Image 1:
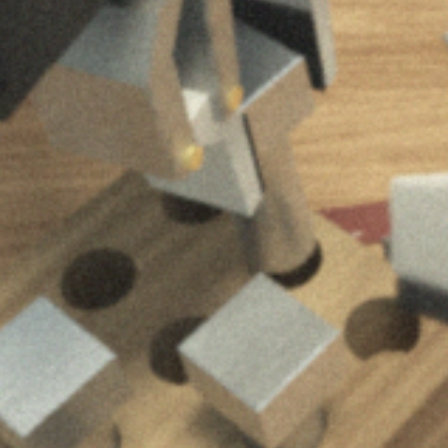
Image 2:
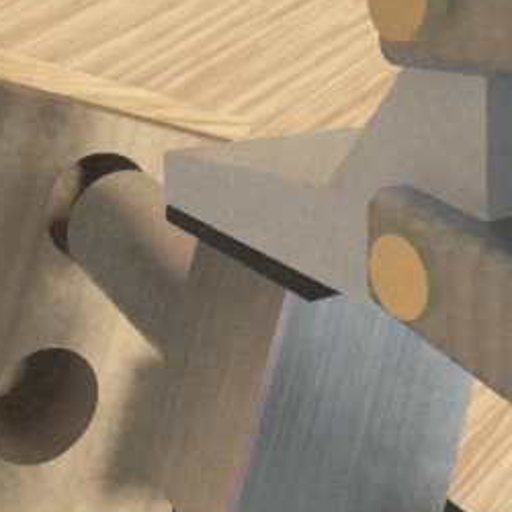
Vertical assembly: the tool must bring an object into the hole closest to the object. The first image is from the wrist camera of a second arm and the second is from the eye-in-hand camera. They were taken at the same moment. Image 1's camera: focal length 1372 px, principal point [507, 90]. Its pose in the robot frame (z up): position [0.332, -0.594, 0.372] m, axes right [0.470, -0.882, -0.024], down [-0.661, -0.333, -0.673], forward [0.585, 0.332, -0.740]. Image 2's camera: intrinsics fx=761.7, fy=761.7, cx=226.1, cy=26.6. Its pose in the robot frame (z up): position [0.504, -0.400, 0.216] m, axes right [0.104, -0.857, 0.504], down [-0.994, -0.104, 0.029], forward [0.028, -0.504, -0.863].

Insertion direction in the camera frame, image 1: [0.02, 0.67, 0.74]
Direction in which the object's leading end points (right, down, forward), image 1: [0.07, 0.67, 0.73]
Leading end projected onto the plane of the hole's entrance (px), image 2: [102, 213]
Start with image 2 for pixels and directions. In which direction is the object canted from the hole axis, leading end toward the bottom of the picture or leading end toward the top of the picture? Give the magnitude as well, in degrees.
Up, 1 degree
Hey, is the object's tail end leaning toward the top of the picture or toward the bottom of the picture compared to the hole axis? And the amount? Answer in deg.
Down, 1 degree
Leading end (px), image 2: [122, 226]
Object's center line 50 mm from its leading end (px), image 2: [300, 367]
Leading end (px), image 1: [279, 242]
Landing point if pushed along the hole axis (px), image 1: [285, 263]
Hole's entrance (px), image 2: [101, 208]
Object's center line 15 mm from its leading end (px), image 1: [267, 203]
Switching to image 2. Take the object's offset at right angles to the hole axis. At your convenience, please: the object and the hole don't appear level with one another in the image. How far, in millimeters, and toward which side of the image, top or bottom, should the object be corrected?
Toward the top, 1 mm
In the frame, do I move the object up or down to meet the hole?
up
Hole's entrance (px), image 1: [285, 259]
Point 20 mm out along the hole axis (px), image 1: [273, 209]
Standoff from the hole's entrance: 0.8 cm
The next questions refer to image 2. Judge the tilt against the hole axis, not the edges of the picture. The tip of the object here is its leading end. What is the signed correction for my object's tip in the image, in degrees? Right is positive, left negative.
-3°
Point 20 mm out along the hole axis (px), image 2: [152, 241]
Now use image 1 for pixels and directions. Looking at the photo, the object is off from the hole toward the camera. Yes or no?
Yes
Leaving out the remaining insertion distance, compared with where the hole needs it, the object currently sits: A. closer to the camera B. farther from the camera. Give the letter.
A
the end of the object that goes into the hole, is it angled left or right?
right
